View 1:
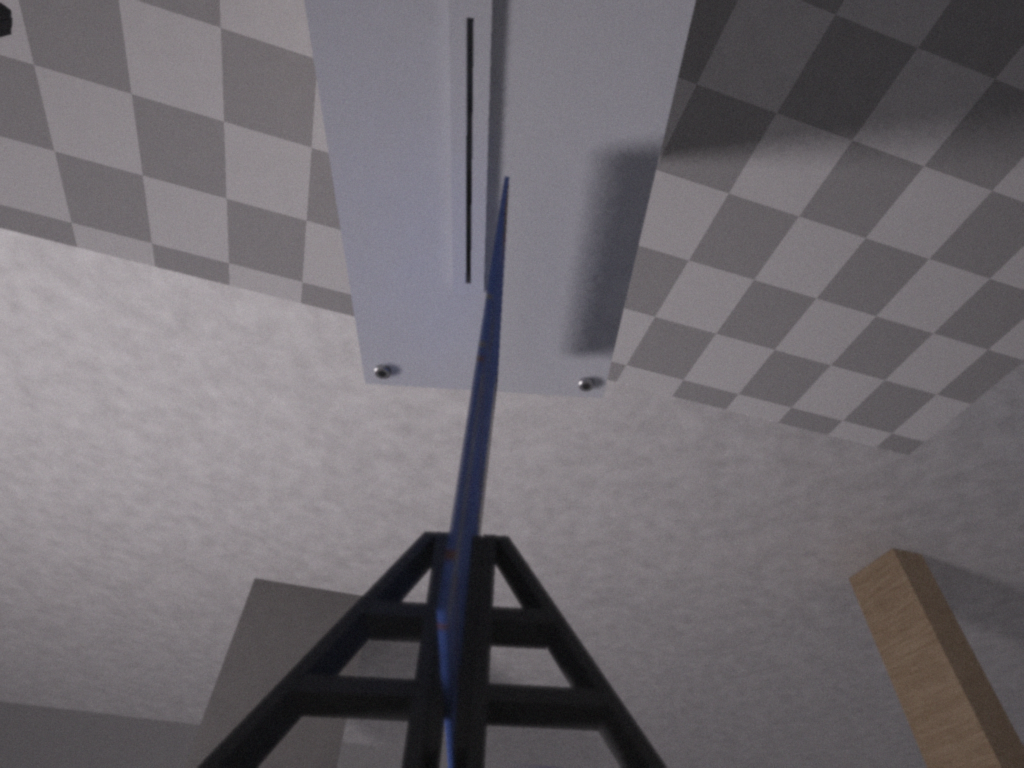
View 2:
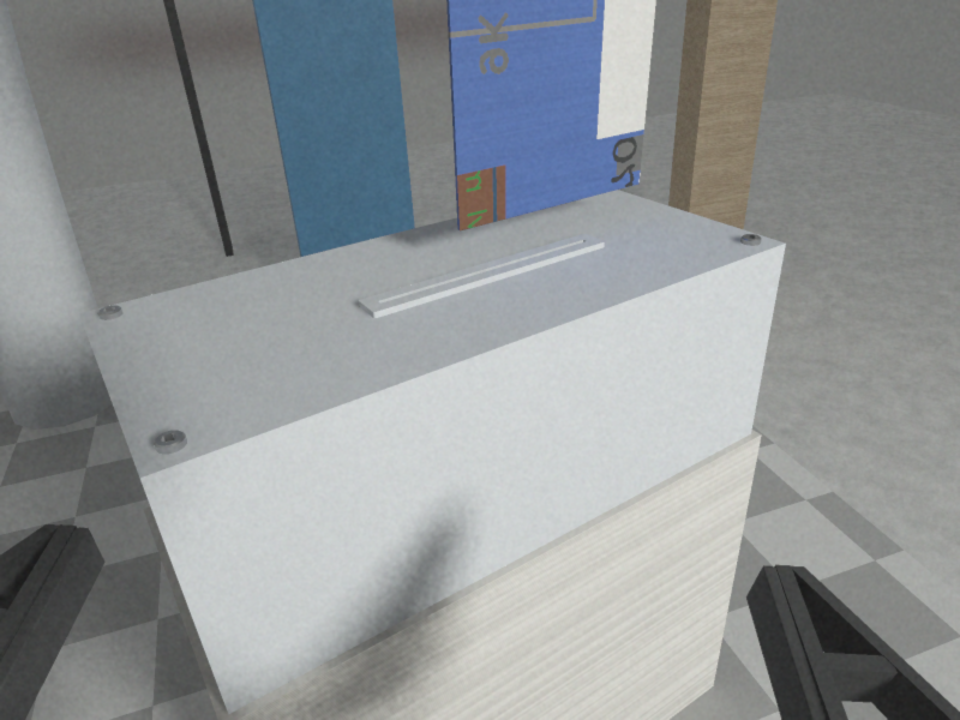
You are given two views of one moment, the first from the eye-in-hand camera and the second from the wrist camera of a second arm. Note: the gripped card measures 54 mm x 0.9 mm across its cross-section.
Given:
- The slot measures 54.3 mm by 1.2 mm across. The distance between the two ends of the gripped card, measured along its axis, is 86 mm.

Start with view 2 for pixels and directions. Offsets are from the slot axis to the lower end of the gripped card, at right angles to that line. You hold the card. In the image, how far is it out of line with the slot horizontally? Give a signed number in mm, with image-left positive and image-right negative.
-15 mm
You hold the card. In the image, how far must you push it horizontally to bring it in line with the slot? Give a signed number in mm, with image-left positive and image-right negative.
+15 mm
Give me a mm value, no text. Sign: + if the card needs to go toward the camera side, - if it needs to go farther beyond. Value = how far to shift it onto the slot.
21
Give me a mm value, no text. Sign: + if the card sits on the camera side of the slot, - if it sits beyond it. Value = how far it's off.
-21
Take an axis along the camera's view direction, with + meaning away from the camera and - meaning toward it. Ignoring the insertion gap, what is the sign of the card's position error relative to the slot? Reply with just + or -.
+
